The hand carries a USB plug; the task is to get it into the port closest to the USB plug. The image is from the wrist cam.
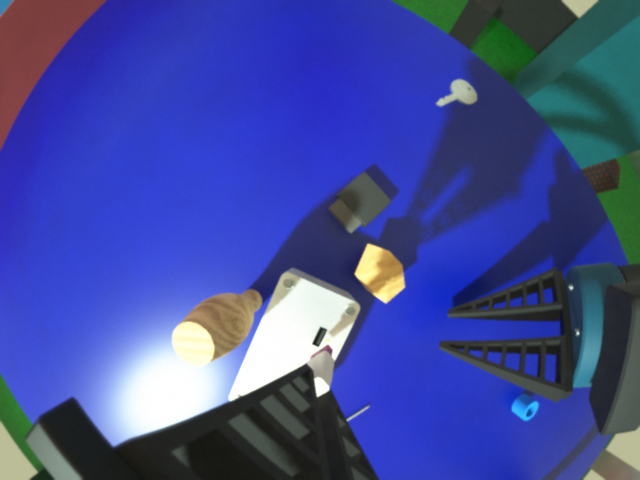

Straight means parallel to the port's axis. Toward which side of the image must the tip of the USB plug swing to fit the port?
Left

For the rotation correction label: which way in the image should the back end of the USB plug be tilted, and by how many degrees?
Right, 8°

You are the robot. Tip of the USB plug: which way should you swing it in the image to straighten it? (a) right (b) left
b

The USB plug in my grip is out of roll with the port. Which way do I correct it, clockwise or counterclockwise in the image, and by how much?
Counterclockwise, by 28°.

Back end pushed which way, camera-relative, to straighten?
Toward the camera.

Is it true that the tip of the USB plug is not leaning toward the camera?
No

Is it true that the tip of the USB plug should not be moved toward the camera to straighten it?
Yes

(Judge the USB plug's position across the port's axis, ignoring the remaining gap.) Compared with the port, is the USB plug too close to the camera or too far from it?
Too far

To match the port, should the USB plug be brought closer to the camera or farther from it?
Closer

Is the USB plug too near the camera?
No
